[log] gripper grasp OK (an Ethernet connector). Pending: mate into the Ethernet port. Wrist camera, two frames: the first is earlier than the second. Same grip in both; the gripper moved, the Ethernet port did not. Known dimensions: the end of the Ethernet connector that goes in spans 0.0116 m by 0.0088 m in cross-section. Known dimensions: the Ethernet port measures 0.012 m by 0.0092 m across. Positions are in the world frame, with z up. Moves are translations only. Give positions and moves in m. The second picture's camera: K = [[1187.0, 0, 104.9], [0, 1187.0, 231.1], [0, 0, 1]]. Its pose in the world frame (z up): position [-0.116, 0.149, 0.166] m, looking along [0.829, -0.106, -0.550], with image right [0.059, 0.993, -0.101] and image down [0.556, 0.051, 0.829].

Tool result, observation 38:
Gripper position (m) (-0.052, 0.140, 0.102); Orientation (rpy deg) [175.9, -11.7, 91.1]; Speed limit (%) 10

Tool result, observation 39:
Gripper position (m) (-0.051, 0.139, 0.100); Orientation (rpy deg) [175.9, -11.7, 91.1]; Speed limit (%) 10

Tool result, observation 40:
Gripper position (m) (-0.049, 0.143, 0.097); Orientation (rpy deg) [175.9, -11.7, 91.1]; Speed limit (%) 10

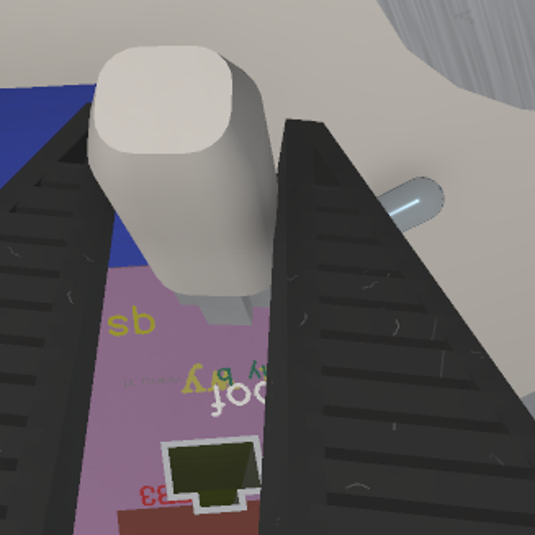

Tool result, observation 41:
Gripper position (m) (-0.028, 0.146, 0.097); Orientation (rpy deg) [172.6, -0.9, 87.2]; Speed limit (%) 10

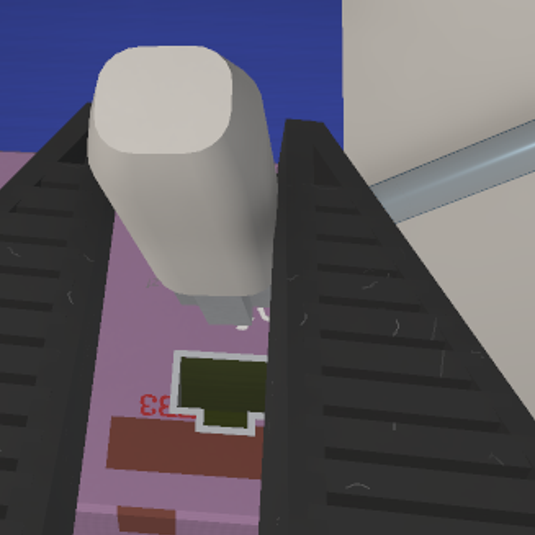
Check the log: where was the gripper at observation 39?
(-0.051, 0.139, 0.100)
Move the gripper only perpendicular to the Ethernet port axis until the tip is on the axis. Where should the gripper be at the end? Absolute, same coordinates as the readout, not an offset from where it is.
(-0.028, 0.146, 0.104)
